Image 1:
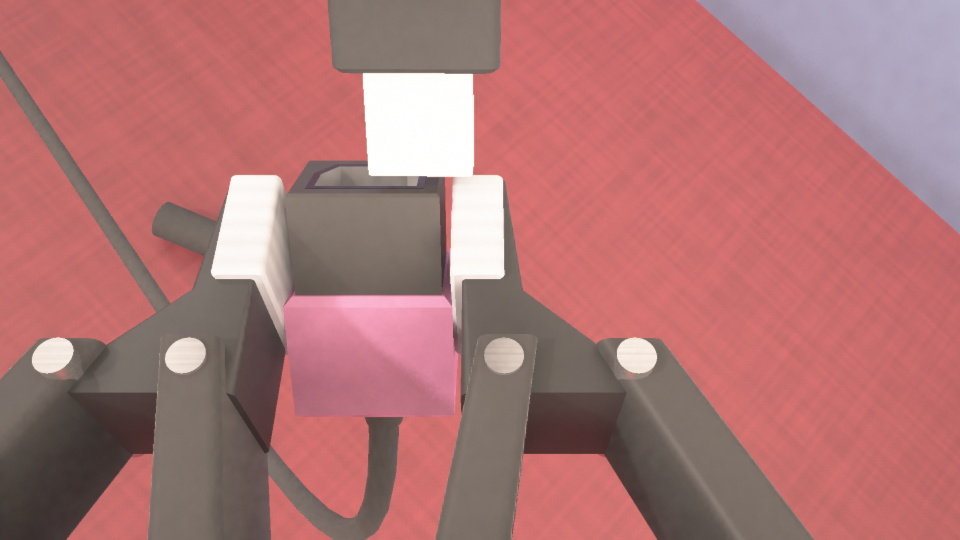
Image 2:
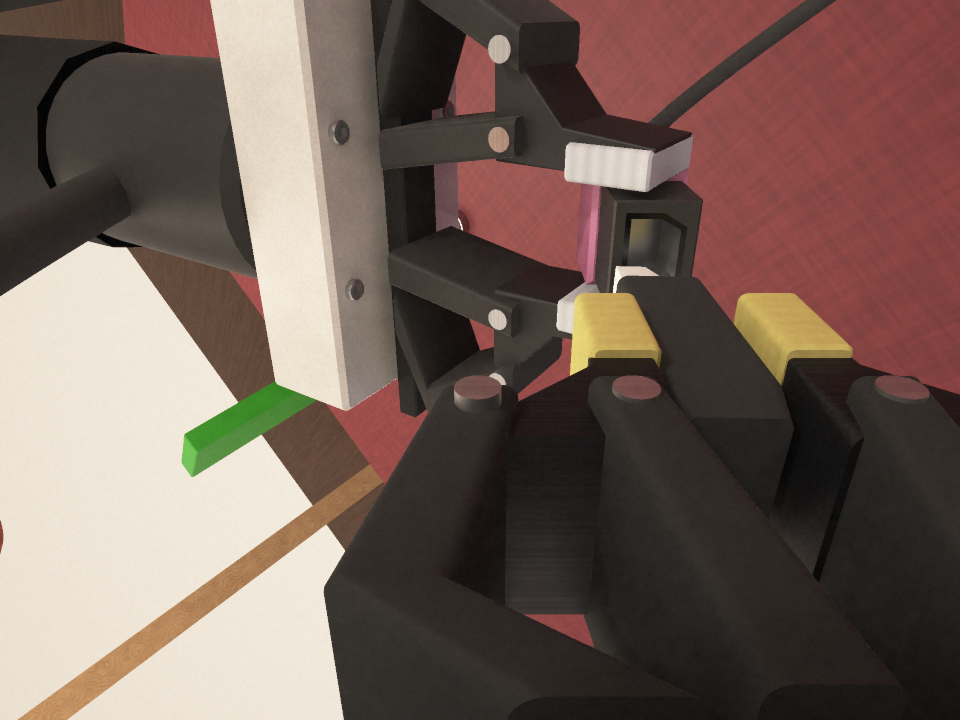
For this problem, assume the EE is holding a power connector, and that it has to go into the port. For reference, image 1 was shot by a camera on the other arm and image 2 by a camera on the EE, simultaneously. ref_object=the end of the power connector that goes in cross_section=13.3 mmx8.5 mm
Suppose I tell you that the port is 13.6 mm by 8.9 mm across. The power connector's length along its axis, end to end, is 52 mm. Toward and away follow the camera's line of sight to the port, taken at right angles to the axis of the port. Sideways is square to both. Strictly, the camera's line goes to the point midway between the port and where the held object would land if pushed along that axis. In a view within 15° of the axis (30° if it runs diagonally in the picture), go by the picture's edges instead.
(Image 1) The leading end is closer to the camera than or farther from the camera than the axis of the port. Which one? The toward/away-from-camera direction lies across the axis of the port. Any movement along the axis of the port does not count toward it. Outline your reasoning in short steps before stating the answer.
Image 1: leading end at [423, 166], port at [369, 176]
Image 2: leading end at [635, 300], port at [652, 256]
Let g be the gap along the axis, d the offset away from image 1's camera, and s the offset to the right in image 1
s ≈ 7.3 mm
In image 1 it looks 0.9 mm out along the axis: 0.95 g + 0.31 d - 0.01 s = 0.9
In image 2 it looks -6.8 mm across the axis (right is positive): 0.86 d - 0.5 s = -6.8
Solving: g = 2.2 mm, d = -3.7 mm
=> Closer

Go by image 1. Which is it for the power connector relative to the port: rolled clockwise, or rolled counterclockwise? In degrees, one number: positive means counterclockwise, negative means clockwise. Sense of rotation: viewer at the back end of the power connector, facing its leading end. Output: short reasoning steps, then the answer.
Across its leading end, its midline runs from [374, 166] to [473, 167]
Matched to the port, that would run from [373, 166] to [473, 166]
So it's rolled about 1° clockwise
=> -1

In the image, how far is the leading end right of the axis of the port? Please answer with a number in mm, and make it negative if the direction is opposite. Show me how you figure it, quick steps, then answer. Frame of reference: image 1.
Leading end at [423, 166], port at [369, 176]
Gap along the axis ≈ 2.2 mm
Pushed straight in, it lands at [424, 182]
Its miss has a component of 54.3 px right
Scale that way ≈ 7.4 px/mm
Offset = 54.3 / 7.4 = 7.3 mm
=> 7.3
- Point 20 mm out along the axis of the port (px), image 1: [360, 25]
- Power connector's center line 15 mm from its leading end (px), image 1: [419, 51]
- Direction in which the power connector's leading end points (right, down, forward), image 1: [0.00, 0.91, 0.42]
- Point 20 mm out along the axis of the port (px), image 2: [681, 299]
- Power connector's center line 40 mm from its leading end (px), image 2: [695, 422]
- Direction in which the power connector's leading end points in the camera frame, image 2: [0.00, -0.46, 0.89]
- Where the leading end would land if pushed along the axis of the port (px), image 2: [632, 296]

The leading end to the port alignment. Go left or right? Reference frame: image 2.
Right
